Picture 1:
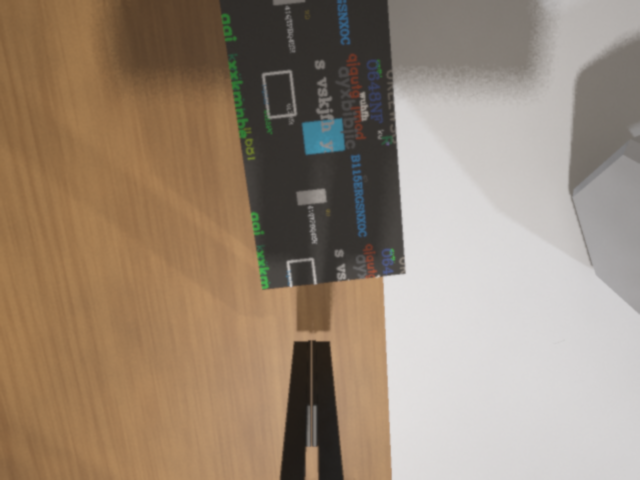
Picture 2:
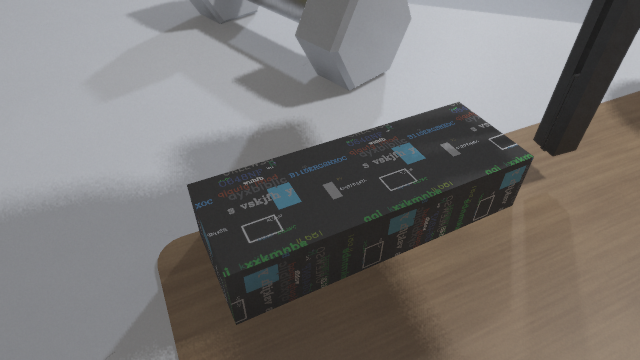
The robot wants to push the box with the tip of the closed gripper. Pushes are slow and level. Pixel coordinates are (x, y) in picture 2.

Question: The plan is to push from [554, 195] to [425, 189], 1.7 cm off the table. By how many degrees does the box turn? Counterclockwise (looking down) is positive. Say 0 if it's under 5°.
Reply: 15
